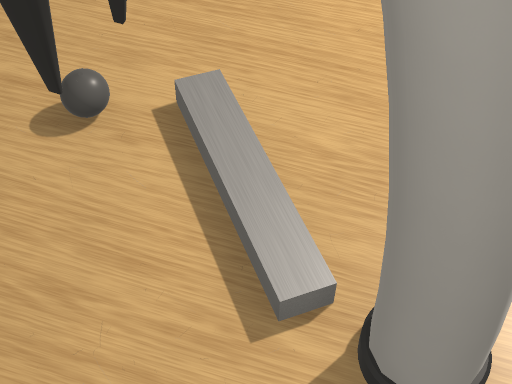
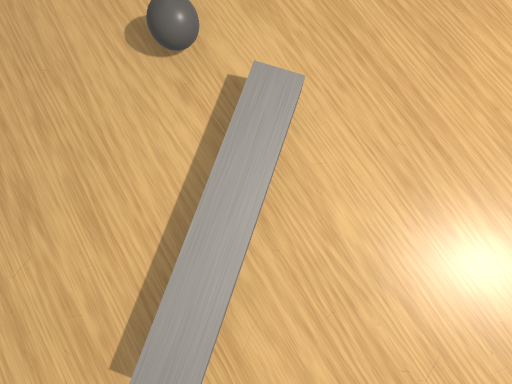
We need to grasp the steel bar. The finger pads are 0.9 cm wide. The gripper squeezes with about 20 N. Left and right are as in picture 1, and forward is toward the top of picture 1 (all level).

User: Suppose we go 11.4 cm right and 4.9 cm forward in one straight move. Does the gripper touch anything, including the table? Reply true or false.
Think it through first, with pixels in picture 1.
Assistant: Path of the gripper's tip: (89, 55) to (260, 13)
Height above the table: 15.6 cm to 15.6 cm
Nothing is in the way.
Answer: false
